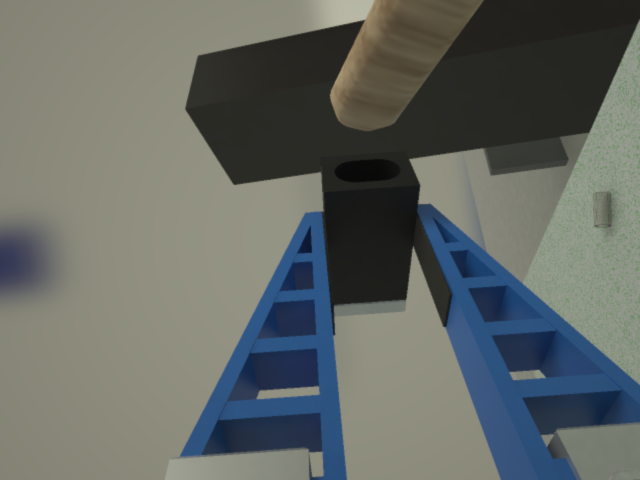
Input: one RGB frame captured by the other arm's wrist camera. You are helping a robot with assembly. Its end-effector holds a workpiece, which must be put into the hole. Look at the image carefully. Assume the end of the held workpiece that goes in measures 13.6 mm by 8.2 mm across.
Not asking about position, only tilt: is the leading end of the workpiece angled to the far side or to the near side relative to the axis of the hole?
far side

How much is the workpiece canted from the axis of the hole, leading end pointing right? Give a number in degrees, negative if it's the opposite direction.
-23

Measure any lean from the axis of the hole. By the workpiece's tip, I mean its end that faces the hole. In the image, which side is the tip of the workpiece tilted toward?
Left

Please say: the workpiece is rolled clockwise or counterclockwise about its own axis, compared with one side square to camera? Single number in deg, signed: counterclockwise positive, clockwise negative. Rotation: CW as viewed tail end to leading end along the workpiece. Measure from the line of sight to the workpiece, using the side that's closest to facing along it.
25

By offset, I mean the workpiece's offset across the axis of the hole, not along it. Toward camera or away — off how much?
4.8 mm toward the camera.

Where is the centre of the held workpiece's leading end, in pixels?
[356, 118]

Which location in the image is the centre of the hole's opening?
[367, 170]

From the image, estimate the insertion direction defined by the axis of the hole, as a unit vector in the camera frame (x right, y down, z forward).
[0.05, 0.76, 0.64]

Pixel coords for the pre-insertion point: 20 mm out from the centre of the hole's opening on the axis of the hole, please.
[369, 80]

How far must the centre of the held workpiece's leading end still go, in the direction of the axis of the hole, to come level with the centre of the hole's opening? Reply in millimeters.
14.3 mm

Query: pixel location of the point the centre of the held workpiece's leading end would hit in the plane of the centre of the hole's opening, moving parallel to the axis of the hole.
[355, 181]

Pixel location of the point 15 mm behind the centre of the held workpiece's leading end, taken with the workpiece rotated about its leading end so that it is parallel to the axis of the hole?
[356, 35]
